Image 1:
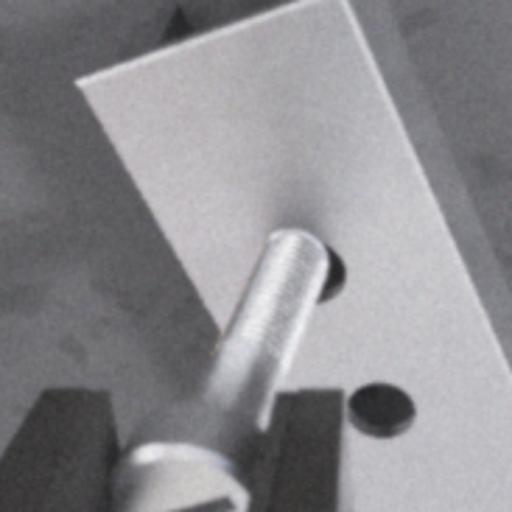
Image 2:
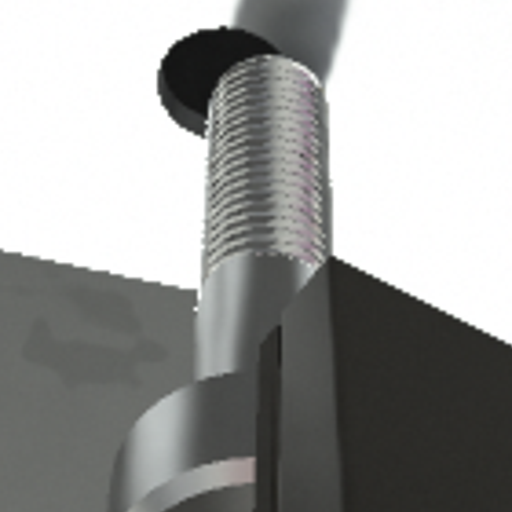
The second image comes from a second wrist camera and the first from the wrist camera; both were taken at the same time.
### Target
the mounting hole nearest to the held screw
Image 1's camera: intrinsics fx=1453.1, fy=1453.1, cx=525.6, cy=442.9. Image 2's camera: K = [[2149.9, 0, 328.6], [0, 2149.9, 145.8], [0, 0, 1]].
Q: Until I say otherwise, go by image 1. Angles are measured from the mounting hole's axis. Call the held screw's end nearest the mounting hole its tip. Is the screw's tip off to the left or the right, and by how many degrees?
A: The right, 5.2°
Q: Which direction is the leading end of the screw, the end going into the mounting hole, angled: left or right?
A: right
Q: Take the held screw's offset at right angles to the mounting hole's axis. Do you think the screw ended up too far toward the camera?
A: Yes
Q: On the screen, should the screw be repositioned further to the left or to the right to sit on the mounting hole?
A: It should be repositioned further to the right.
